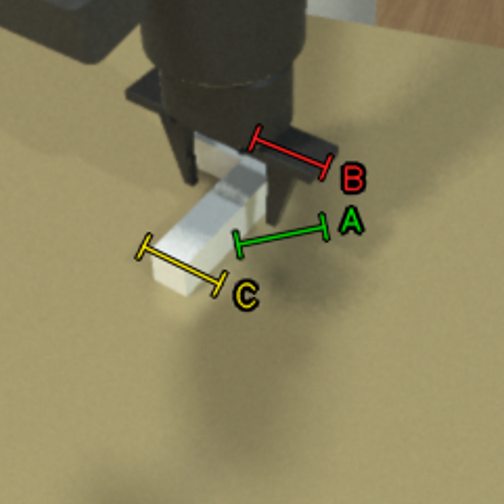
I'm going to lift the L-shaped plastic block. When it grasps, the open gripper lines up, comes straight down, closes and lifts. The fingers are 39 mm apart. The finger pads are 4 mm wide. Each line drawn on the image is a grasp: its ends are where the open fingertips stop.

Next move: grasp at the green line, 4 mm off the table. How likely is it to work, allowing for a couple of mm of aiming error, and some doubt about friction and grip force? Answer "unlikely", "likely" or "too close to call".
unlikely
